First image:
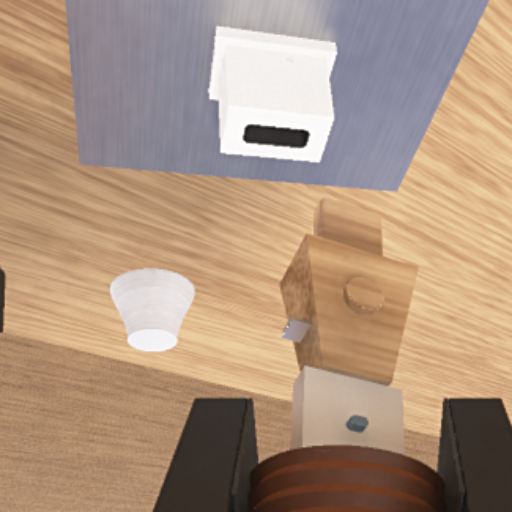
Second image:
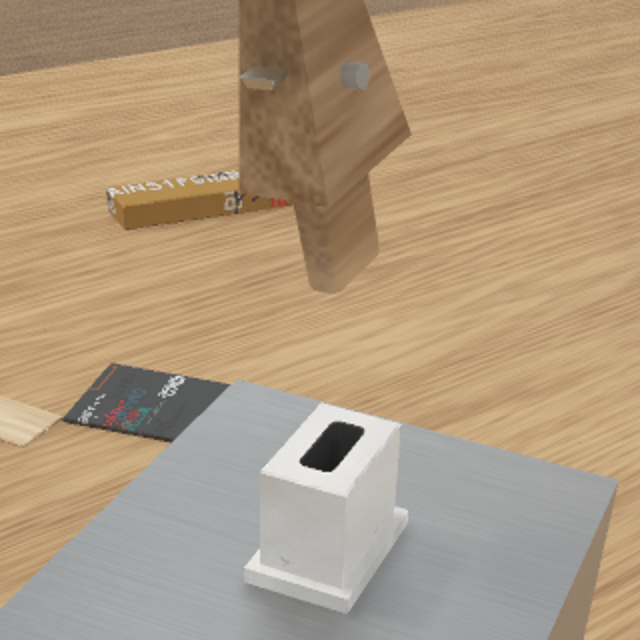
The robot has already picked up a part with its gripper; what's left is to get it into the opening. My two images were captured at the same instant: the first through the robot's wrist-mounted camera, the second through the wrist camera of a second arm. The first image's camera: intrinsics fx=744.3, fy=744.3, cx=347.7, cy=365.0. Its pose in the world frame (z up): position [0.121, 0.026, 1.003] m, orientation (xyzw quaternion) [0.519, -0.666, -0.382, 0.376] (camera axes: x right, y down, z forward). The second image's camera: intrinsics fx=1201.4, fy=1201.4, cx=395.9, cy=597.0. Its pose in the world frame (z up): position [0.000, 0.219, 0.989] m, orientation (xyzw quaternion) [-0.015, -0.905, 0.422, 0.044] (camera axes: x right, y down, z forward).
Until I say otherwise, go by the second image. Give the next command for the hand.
Swing the part's back end 11.1° to the right and 4.5° further from the camera, pivoting on its leading end. Roll it 9.2° anticlockwise, as seen from its back end. Move the part 1.0 mm to the left and 13.9 mm nearer to the camera. Then slide it straight in.
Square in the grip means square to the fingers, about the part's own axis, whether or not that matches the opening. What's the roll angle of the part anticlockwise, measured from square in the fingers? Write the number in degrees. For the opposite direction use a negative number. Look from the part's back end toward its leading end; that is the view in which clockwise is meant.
-23.3
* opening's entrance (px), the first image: x=276, y=136
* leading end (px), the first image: x=348, y=214
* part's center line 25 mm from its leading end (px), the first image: x=348, y=303
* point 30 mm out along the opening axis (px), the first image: x=285, y=245
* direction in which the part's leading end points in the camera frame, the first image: [0.00, -0.81, 0.58]
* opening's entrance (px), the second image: x=332, y=445
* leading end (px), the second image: x=345, y=270
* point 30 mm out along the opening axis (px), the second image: x=339, y=273
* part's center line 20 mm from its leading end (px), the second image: x=324, y=149
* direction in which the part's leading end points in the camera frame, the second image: [0.13, 0.71, 0.70]
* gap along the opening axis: 24.1 mm
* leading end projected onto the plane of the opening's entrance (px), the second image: x=340, y=401
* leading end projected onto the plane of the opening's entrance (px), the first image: x=337, y=128
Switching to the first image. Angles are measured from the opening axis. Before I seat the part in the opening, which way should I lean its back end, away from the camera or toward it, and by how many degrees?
Away from the camera, by 10.6 degrees.
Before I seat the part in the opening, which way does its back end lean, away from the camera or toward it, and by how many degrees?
Toward the camera, by 10.6 degrees.
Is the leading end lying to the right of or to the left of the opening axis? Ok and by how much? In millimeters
14.0 mm right
